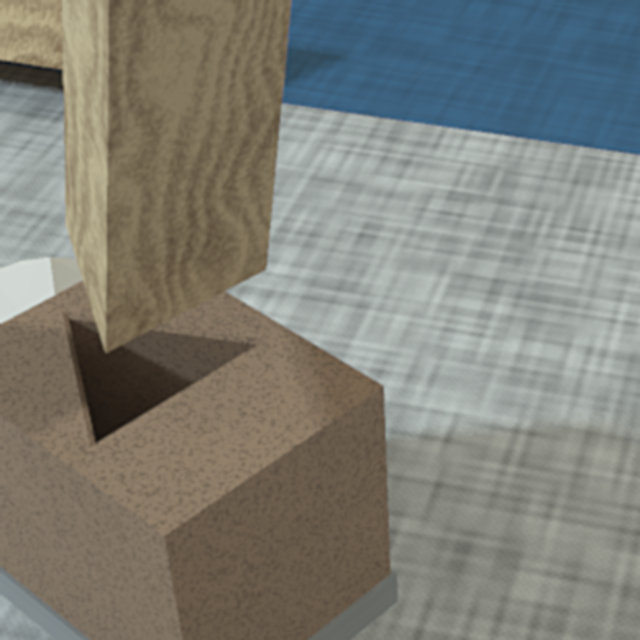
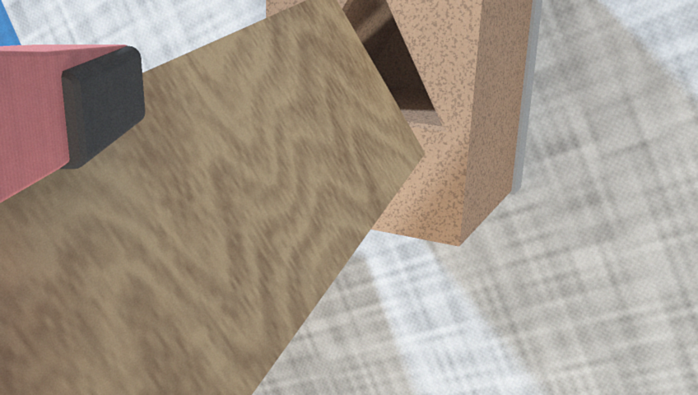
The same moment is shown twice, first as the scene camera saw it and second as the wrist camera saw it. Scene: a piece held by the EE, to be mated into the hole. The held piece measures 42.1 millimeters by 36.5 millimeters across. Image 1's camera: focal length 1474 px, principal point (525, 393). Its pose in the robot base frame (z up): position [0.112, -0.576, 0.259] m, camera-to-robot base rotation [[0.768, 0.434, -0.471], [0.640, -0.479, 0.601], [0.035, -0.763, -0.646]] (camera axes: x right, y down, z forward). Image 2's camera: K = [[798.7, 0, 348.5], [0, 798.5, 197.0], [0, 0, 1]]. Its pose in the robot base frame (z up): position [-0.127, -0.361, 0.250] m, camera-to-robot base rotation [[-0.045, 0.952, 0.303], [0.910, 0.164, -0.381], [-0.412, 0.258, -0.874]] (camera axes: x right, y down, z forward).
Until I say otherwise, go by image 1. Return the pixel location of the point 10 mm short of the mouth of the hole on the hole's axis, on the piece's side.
(134, 325)
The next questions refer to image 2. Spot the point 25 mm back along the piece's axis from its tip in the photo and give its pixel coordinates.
(297, 128)
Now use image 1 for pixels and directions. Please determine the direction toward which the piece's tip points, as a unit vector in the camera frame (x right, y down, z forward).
[-0.18, 0.76, 0.63]
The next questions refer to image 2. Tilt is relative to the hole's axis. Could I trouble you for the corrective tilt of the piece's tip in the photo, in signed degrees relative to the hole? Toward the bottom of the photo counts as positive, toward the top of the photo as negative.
+8°
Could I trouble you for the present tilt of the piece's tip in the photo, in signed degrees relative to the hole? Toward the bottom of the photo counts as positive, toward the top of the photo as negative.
-8°
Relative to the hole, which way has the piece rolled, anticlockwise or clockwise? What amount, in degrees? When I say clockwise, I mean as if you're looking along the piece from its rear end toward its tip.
3 deg anticlockwise
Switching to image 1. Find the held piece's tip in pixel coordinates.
(147, 285)
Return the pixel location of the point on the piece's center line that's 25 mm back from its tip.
(150, 178)
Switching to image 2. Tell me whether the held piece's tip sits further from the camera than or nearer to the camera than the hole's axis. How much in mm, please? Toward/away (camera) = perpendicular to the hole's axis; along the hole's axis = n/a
0.6 mm nearer
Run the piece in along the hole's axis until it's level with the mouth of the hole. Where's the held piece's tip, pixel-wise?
(372, 83)
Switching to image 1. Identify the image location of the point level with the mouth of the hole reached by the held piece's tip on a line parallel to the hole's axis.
(160, 365)
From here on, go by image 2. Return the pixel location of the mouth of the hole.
(365, 68)
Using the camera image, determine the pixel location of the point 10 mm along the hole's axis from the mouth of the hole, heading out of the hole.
(348, 73)
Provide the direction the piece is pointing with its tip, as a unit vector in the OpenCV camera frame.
[0.32, -0.38, 0.87]
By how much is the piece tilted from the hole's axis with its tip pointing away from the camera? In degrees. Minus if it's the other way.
3
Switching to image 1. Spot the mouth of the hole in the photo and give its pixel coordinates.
(140, 363)
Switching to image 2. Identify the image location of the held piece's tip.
(337, 95)
